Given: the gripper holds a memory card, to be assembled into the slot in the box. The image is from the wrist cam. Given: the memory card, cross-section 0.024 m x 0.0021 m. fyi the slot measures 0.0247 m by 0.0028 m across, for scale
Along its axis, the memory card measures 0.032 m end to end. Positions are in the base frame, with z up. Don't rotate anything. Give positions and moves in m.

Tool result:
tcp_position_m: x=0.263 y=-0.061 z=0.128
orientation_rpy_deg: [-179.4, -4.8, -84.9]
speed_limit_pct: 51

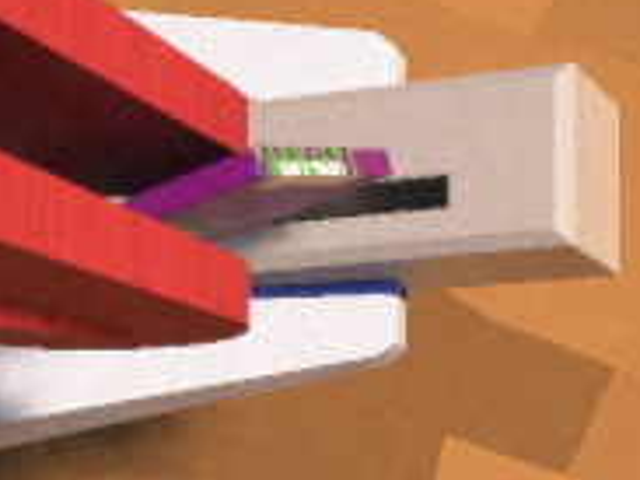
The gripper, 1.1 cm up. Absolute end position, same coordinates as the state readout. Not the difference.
x=0.263 y=-0.061 z=0.139
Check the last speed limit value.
51%
